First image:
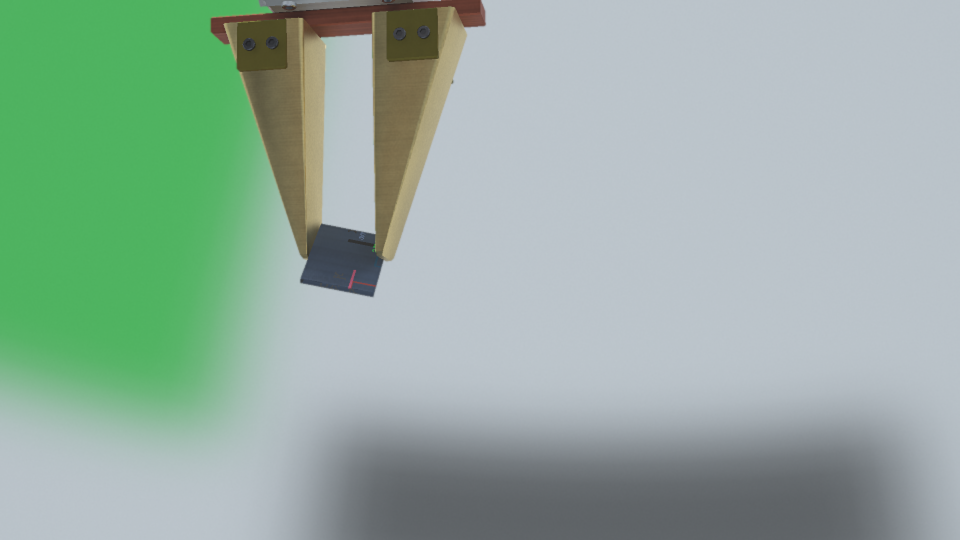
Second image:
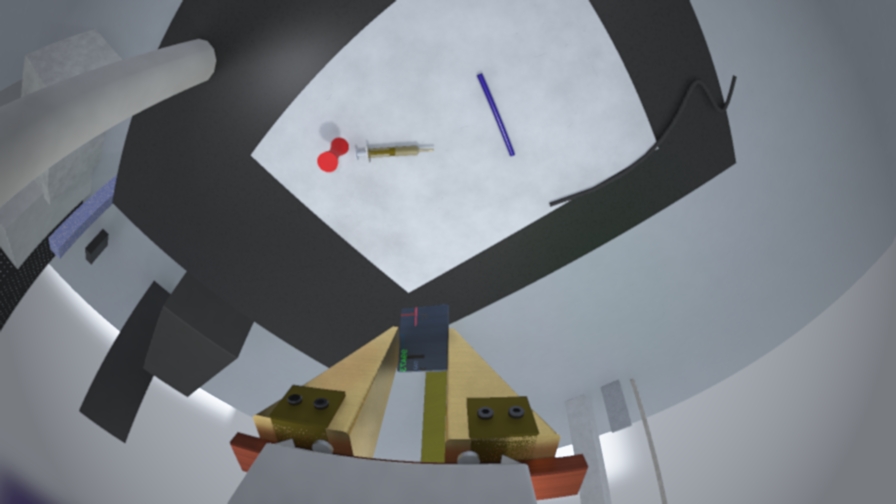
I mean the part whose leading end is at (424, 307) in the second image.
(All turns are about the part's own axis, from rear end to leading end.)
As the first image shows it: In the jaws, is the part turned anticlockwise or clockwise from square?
Clockwise
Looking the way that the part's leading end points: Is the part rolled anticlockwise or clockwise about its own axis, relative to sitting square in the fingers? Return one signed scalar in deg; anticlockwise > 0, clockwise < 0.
17
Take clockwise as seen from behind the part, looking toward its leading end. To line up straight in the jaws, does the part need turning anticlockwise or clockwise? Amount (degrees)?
Clockwise, 17°
